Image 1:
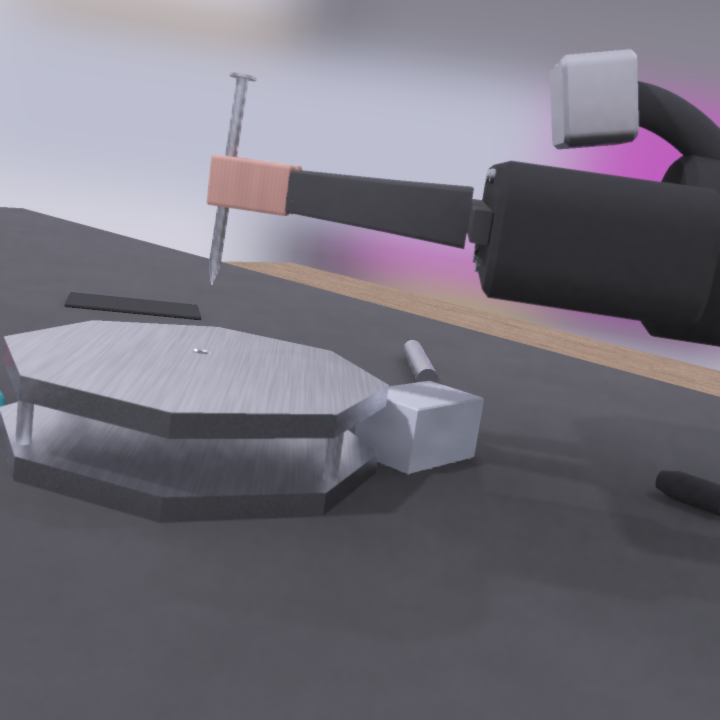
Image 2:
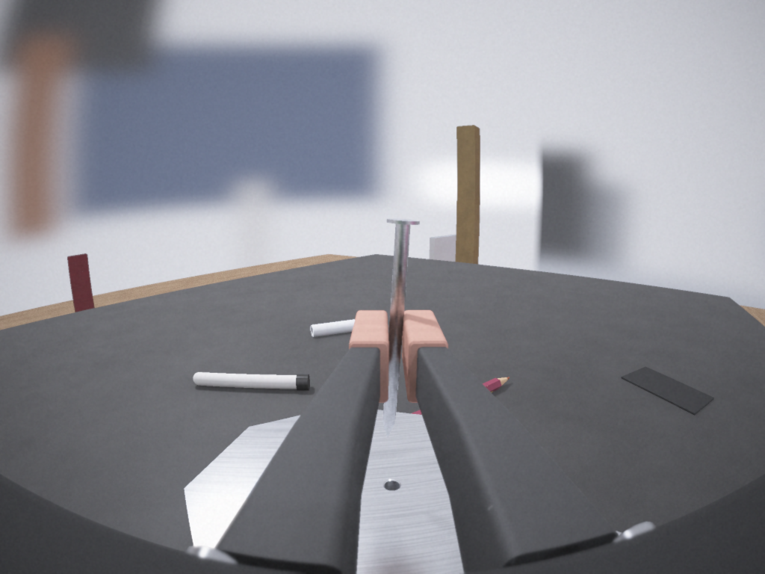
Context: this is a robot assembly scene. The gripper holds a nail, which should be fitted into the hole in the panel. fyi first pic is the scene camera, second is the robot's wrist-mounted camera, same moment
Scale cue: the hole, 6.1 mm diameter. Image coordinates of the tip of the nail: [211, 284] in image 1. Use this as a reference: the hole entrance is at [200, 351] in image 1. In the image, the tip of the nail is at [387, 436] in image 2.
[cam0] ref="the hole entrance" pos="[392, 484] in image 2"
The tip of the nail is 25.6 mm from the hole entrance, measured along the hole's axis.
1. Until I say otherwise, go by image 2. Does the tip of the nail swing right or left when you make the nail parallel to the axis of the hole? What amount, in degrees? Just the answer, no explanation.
3 degrees right
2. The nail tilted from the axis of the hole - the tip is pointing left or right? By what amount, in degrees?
3 degrees left
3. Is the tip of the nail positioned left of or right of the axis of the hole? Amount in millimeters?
1.9 mm left
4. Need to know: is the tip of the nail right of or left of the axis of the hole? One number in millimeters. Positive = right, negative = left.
-1.9
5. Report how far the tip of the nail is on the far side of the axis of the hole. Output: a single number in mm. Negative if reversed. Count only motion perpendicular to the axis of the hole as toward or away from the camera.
-1.8
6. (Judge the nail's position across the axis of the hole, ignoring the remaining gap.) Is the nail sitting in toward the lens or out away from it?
in
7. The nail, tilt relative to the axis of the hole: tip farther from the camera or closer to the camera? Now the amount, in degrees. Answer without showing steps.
1 degree farther
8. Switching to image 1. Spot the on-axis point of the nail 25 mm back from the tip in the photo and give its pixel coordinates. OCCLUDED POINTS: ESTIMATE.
[222, 215]
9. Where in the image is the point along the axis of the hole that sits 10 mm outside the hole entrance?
[203, 325]
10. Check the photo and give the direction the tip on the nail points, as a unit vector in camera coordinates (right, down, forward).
[-0.17, 0.97, 0.15]
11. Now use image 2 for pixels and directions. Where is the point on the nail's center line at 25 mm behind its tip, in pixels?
[392, 375]
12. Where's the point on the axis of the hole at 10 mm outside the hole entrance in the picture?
[392, 466]
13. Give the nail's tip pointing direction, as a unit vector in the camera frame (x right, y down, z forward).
[-0.06, 0.97, 0.24]
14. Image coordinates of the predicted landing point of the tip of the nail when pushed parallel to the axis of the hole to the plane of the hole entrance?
[387, 487]
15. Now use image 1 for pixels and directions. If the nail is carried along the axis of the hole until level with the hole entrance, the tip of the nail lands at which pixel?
[204, 353]
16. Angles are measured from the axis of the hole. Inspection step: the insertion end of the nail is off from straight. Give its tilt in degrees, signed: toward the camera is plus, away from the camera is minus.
3°
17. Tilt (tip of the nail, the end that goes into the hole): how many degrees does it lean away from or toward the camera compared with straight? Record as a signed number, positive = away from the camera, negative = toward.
-3°
